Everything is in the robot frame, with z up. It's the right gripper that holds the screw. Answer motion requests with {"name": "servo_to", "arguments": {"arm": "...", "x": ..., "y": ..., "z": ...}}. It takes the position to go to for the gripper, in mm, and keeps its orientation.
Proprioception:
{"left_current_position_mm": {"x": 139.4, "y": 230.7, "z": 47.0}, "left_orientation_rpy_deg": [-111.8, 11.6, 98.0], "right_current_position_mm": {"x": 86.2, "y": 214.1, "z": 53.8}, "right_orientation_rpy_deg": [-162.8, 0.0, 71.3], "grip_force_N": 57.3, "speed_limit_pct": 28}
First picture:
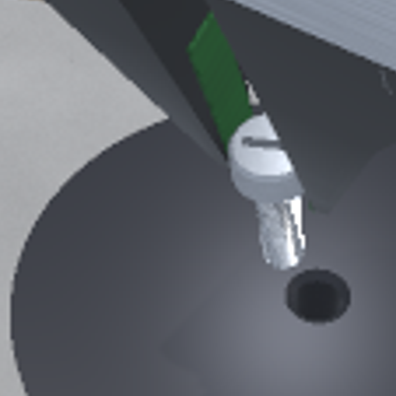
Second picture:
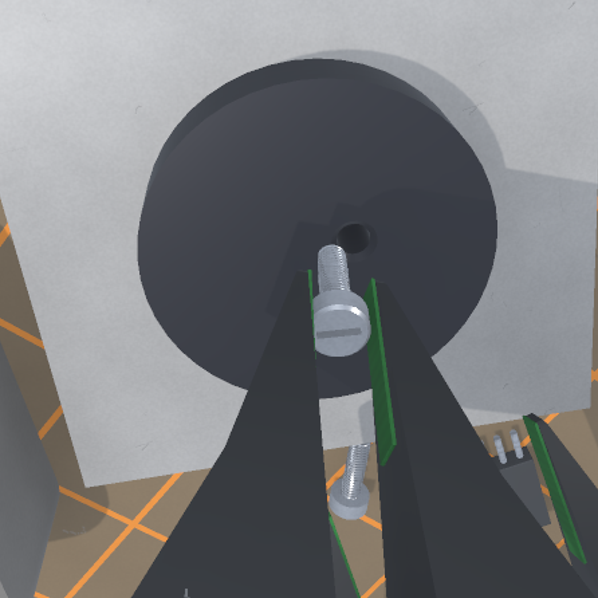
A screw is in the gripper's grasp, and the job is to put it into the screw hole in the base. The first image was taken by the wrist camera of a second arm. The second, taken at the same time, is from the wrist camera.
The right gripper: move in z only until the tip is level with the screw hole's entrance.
{"name": "servo_to", "arguments": {"arm": "right", "x": 86.2, "y": 214.1, "z": 46.5}}
